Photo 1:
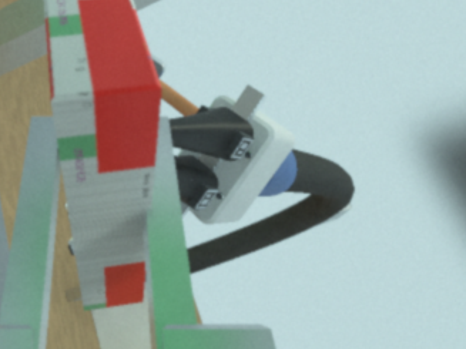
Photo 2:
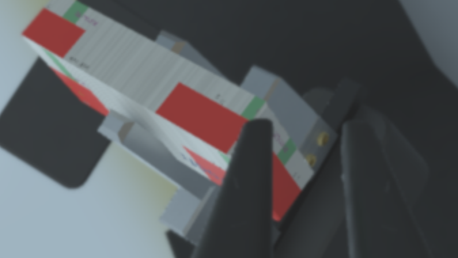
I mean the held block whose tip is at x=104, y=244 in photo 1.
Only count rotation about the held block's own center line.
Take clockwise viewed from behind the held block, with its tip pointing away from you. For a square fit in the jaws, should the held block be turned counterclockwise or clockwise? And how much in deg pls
clockwise, 8°
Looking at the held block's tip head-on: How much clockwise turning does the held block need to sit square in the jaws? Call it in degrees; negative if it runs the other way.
-8
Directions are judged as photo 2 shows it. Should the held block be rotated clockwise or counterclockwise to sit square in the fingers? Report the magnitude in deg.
counterclockwise, 8°
